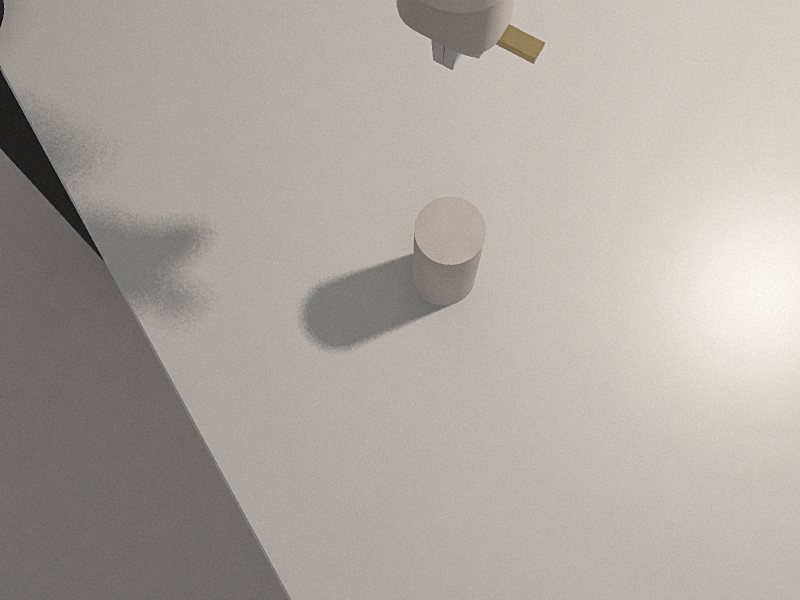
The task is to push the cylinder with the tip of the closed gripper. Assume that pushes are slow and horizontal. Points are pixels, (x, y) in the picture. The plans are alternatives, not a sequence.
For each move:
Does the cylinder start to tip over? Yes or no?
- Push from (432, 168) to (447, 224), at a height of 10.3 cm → Yes
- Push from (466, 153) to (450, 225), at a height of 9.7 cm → Yes
